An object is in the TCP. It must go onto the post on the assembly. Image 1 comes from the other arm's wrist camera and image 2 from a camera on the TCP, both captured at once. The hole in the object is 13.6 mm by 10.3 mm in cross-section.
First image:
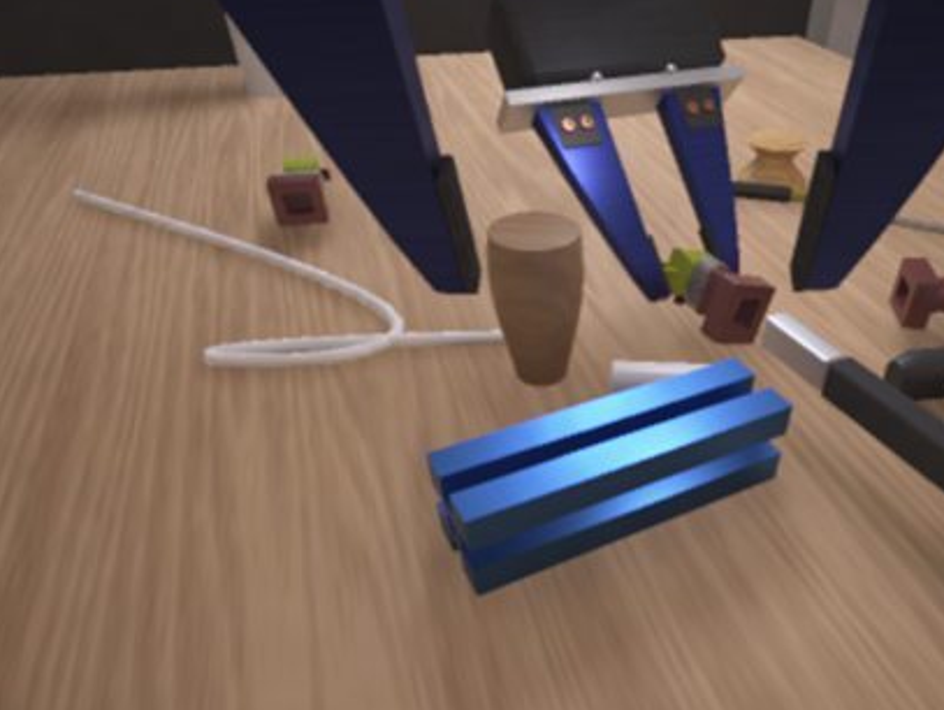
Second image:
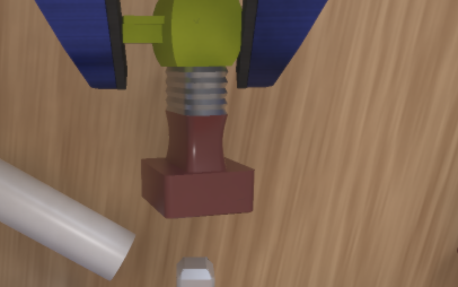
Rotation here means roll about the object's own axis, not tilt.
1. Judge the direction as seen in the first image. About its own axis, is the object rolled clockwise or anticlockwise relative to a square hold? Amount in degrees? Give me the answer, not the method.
Clockwise, 17°
